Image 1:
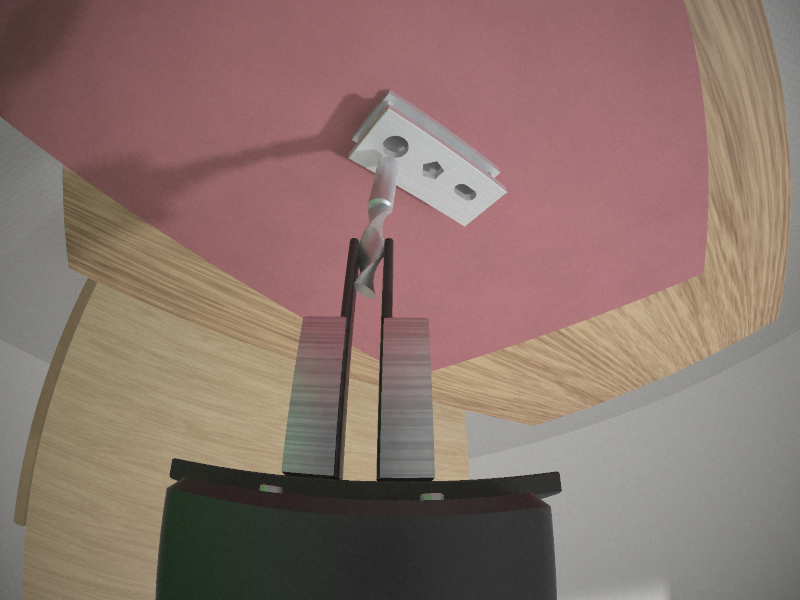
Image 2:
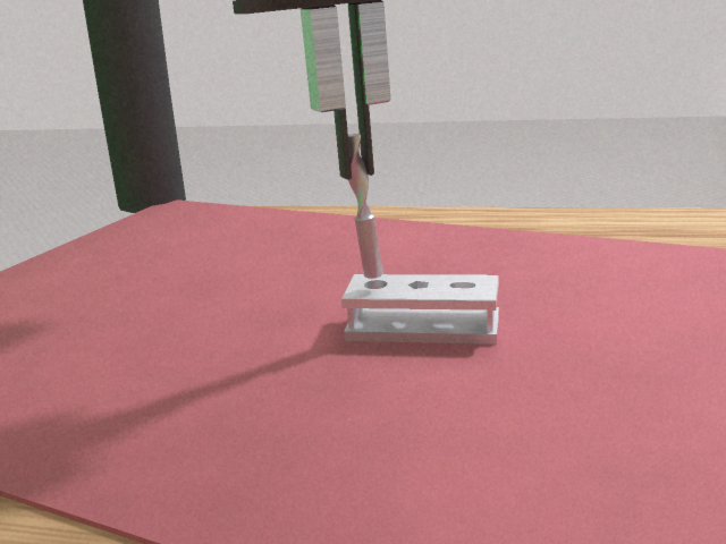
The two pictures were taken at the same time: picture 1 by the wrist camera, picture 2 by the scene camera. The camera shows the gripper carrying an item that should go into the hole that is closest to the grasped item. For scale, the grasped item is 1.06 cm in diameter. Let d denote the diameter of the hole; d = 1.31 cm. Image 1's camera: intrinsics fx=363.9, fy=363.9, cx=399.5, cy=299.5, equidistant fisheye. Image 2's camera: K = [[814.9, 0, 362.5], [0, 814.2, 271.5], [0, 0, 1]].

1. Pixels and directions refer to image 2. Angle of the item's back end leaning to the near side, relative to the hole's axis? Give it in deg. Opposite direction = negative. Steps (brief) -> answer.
Leading end at (373, 275)
50 mm back along its center line: (359, 187)
If it were straight, that would be at (367, 186)
The difference has a component of 0.6 px to the near side
At about 0.52 px/mm, that's 0.6 / 0.52 = 1.2 mm
Its back end leans asin(1.2 / 50) = 1° that way, so its leading end points to the far side
So: 1
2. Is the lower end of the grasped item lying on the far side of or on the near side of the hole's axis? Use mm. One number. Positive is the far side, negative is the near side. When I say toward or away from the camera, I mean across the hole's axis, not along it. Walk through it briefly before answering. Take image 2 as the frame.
Image 2: leading end at (373, 275), hole at (375, 284)
Image 1: leading end at (388, 164), hole at (395, 146)
Let g be the gap along the axis, d the offset away from image 2's camera, and s the offset to the right in image 2
s ≈ -0.7 mm
In image 2 it looks 4.7 mm out along the axis: 0.93 g + 0.38 d = 4.7
In image 1 it looks 8.7 mm out along the axis: 0.52 g - 0.78 d + 0.36 s = 8.7
Solving: g = 7.7 mm, d = -6.4 mm
So: -6.4
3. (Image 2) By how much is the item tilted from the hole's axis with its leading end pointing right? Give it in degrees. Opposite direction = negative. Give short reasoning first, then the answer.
Leading end at (373, 275)
50 mm back along its center line: (359, 187)
If it were straight, that would be at (367, 186)
The difference has a component of 8.0 px left
At about 1.94 px/mm, that's 8.0 / 1.94 = 4.1 mm
Its back end leans asin(4.1 / 50) = 5° that way, so its leading end points right
So: 5
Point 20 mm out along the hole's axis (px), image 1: (395, 169)
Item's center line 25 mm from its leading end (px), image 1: (382, 195)
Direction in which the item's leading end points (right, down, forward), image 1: [0.08, -0.81, 0.58]
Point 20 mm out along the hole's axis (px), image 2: (373, 250)
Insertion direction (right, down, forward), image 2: [0.07, 0.93, 0.36]
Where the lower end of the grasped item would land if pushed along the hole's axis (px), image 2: (374, 289)
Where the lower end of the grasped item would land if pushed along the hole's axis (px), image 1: (388, 156)
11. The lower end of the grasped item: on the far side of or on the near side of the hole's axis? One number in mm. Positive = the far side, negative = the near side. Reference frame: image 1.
5.6
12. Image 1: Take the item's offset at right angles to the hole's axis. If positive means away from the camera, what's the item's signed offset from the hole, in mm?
+5.6 mm
